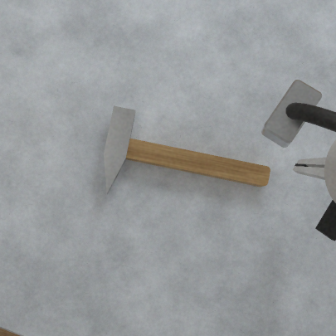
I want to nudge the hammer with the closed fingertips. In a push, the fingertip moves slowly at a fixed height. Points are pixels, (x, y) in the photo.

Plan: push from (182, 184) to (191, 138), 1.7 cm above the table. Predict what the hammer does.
It slides, and turns counterclockwise by about 30° (seen from above).

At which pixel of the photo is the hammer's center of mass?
(125, 145)

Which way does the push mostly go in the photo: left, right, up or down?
up
